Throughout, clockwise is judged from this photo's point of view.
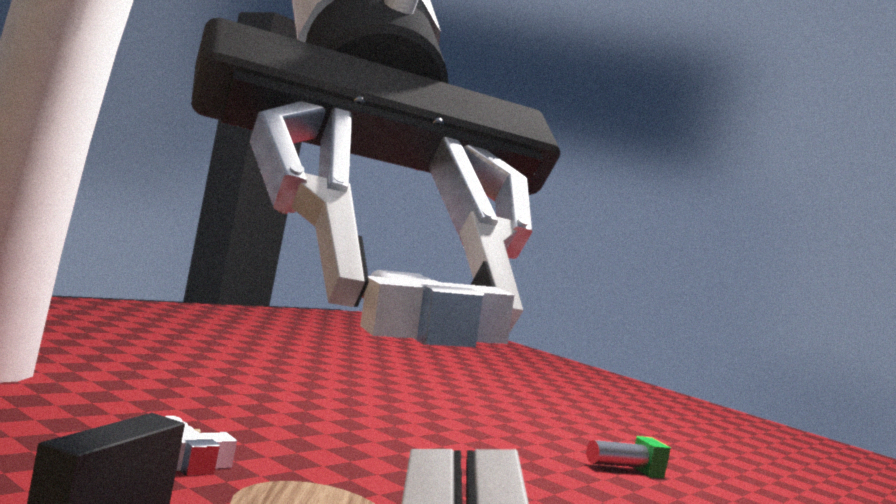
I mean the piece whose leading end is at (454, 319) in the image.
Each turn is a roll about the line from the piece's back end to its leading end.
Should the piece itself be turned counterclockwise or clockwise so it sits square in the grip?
Clockwise
